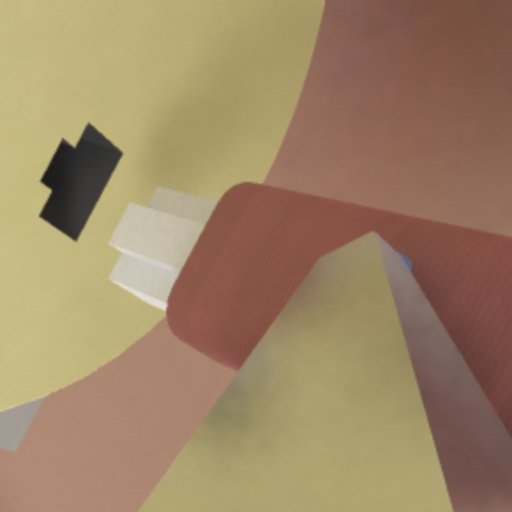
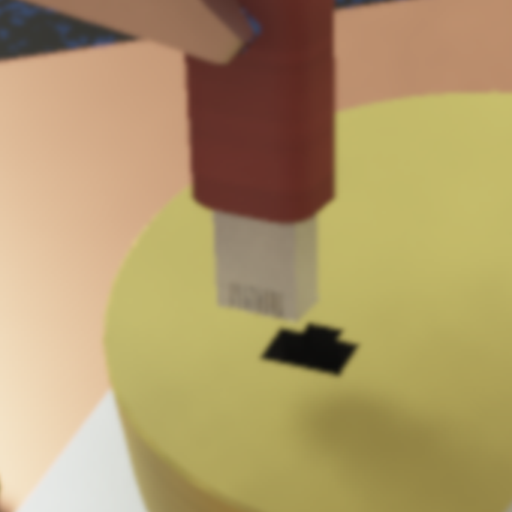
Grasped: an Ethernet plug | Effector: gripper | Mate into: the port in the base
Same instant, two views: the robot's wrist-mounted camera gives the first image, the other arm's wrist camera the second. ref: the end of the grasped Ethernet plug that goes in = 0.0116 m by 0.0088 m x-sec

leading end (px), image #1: (151, 246)
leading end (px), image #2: (268, 305)
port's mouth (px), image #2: (309, 351)
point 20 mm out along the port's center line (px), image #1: (207, 232)
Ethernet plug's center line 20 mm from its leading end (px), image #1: (265, 285)
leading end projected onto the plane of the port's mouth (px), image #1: (91, 220)
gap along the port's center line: 10.6 mm
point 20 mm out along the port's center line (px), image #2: (291, 233)
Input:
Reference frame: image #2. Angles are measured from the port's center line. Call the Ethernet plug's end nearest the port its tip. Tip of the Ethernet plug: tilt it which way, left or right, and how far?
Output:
7° to the right
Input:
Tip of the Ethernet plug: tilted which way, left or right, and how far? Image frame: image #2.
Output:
7° to the left
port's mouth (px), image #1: (82, 183)
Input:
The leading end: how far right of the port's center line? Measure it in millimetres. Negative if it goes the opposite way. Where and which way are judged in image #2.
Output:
-4.5
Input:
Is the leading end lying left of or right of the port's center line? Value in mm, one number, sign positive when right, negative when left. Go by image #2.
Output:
-4.5
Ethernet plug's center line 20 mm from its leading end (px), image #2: (263, 162)
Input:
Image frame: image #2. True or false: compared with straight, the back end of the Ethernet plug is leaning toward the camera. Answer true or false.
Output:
false
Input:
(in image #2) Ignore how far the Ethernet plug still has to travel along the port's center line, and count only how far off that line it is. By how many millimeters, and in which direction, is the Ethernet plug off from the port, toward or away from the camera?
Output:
2.0 mm toward the camera
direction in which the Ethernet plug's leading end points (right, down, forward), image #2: [-0.05, 0.83, 0.56]
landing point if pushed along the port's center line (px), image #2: (278, 365)
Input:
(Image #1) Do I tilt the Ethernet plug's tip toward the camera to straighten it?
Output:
Yes.
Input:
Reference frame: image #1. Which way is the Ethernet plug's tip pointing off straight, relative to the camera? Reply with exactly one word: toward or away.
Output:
away
